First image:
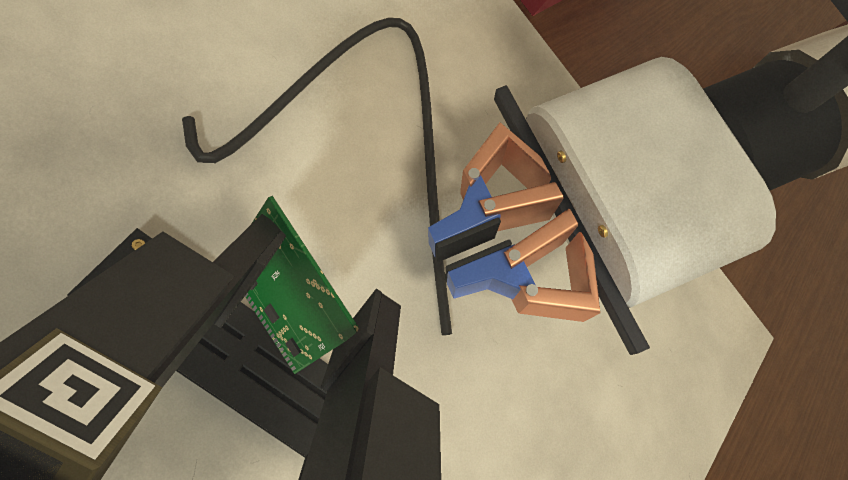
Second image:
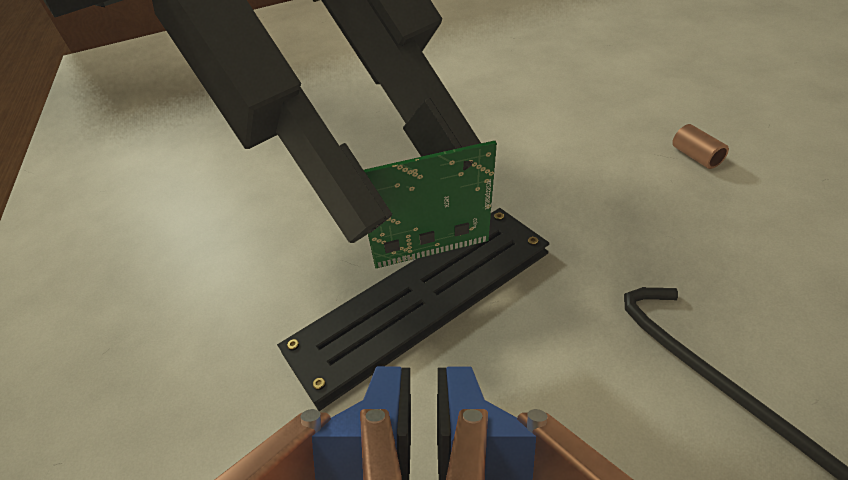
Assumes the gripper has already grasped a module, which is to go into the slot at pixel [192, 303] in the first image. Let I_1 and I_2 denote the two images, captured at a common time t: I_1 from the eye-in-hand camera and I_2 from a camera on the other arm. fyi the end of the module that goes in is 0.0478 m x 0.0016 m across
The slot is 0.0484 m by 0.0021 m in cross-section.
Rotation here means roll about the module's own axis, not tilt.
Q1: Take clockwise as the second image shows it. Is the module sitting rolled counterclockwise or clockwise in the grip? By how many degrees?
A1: 25.7 deg clockwise

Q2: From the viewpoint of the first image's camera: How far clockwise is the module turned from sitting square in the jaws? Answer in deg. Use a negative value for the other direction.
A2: +25.7

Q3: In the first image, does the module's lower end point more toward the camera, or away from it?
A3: Away

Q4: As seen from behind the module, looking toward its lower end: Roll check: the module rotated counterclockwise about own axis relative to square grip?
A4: No

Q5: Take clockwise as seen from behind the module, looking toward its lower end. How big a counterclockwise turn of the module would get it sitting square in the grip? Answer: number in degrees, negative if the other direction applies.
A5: +25.7
